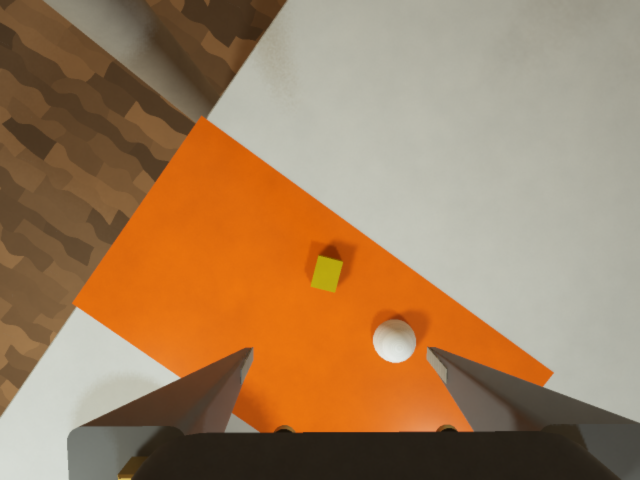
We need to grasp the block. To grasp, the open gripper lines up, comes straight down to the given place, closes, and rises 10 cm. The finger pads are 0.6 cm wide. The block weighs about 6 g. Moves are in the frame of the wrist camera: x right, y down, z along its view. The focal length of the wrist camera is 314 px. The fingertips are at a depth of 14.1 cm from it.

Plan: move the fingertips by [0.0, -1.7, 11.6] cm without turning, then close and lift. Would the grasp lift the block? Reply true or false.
false

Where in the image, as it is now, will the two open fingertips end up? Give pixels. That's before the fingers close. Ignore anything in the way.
[283, 281] and [378, 281]

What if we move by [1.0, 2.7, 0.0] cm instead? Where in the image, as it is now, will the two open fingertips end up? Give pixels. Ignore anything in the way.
[276, 412] and [449, 411]

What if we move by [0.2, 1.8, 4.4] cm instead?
[272, 357] and [405, 357]
